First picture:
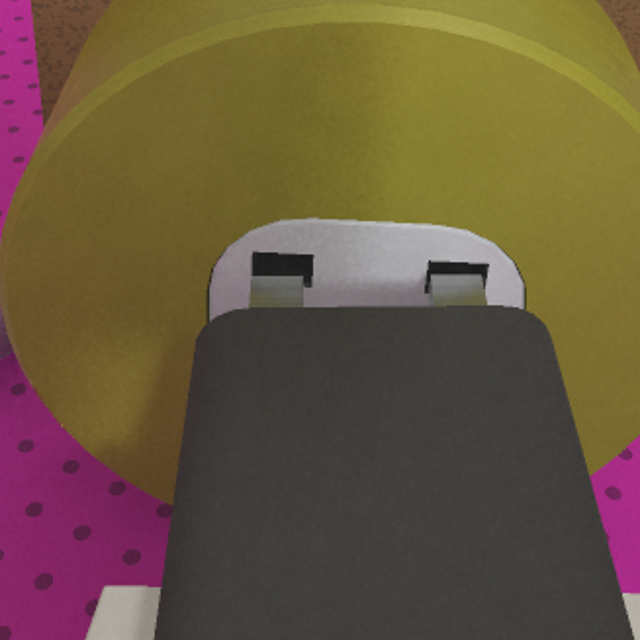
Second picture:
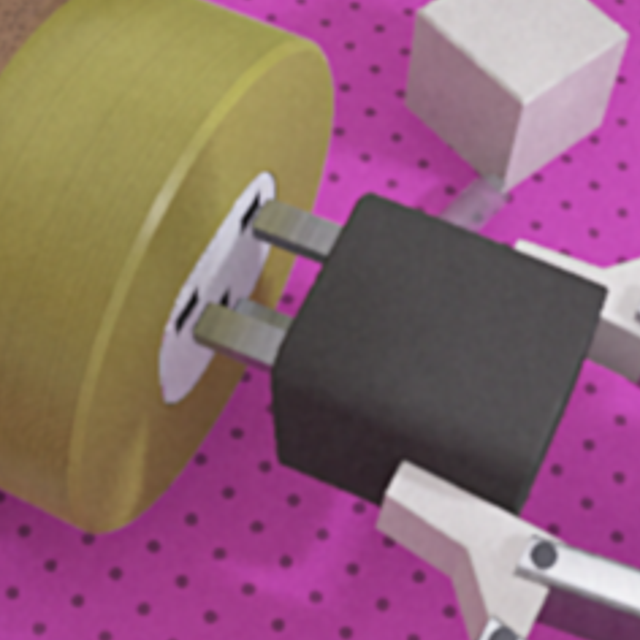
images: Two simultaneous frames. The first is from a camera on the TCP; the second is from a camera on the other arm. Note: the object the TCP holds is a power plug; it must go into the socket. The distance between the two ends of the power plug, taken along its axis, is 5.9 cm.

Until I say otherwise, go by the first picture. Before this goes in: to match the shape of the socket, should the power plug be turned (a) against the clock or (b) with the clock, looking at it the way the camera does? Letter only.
b
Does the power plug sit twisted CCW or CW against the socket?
It sits twisted 3° CCW.
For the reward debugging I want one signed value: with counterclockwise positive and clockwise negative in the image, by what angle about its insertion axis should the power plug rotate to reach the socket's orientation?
-3°
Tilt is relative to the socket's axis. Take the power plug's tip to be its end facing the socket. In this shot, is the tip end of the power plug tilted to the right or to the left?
It's tilted to the left.
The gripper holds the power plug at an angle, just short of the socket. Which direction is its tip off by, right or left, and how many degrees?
Left, 2 degrees
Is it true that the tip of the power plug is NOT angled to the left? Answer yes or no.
no
